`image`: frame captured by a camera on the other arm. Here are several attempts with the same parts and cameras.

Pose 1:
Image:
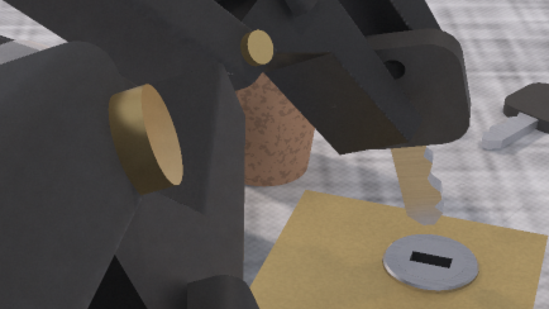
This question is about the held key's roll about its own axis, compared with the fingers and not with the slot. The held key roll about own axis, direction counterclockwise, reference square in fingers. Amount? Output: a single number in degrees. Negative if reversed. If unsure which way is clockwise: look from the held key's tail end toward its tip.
21

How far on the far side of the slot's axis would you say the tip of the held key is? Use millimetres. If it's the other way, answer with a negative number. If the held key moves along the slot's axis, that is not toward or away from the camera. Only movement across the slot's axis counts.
-0.5
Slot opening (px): (430, 259)
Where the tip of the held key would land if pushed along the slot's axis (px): (423, 260)
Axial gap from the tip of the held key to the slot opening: 9.3 mm

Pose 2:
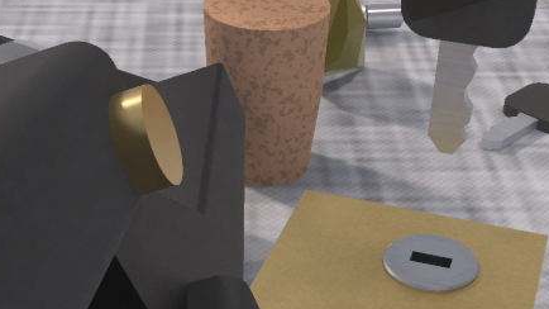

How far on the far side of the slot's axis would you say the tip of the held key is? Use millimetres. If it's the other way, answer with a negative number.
0.0
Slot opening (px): (430, 259)
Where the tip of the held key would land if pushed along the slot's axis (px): (430, 259)
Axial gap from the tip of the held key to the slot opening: 24.0 mm

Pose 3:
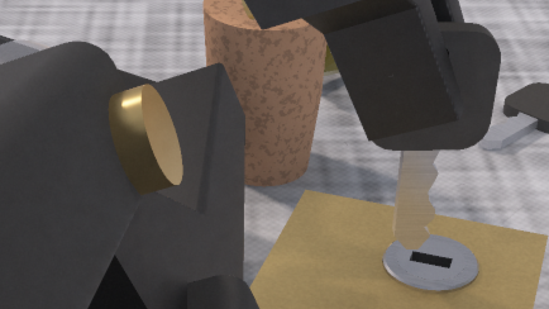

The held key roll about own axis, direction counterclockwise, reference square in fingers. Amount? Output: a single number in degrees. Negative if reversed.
21

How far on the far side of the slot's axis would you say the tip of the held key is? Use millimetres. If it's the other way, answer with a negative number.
-4.6
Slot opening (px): (430, 259)
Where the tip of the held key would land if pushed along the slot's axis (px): (407, 270)
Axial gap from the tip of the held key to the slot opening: 5.8 mm

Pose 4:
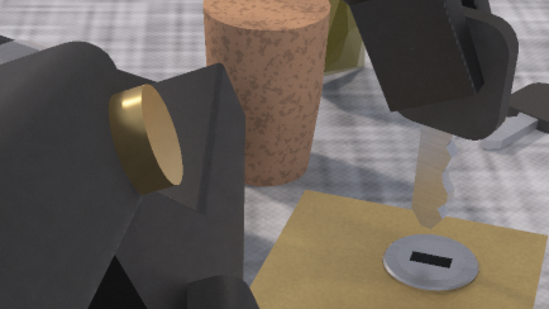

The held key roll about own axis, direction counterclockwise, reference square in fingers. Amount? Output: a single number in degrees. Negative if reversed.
-11

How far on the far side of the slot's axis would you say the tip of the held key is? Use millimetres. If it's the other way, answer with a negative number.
2.4
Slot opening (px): (430, 259)
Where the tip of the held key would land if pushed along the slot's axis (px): (425, 252)
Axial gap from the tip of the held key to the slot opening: 6.5 mm

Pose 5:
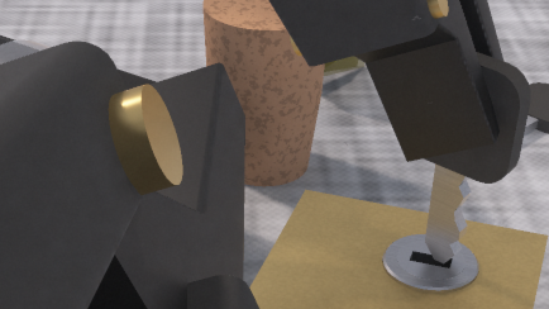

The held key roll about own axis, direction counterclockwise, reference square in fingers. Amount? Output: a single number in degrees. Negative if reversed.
-21

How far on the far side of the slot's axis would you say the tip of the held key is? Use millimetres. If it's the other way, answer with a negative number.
0.7
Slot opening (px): (430, 259)
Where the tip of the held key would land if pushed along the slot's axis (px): (442, 259)
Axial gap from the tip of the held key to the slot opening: 0.2 mm

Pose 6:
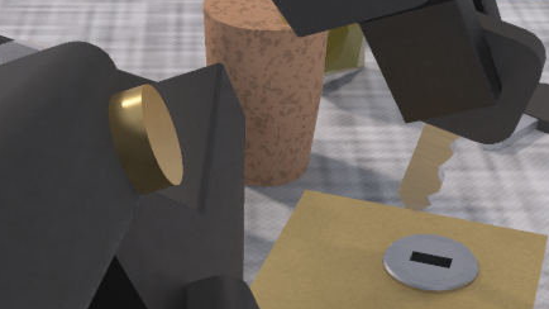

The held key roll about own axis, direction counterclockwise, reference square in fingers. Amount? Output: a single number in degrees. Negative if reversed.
-1

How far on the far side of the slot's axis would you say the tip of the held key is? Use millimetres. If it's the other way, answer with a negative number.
1.8
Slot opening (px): (430, 259)
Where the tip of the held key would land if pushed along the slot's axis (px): (406, 251)
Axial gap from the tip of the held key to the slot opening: 10.6 mm

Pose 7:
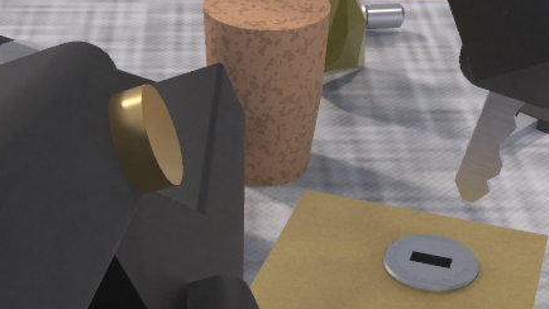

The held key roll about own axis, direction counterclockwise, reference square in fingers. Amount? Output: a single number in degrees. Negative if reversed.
-1

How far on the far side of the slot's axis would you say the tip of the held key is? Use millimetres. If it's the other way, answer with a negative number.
-0.3
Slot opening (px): (430, 259)
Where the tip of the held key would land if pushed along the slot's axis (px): (457, 264)
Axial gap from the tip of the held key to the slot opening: 15.0 mm

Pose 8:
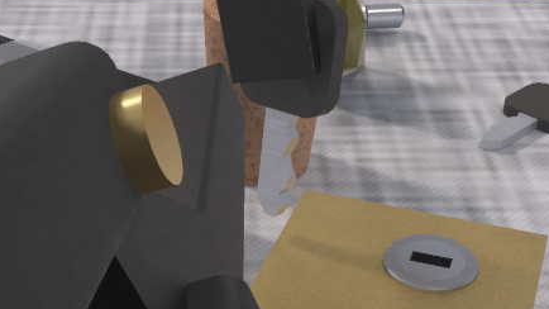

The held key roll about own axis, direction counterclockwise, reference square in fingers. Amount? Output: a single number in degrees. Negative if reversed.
-23

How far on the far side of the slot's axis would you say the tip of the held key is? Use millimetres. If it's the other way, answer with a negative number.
6.6
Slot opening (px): (430, 259)
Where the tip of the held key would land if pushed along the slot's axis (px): (273, 227)
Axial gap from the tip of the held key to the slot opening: 3.3 mm
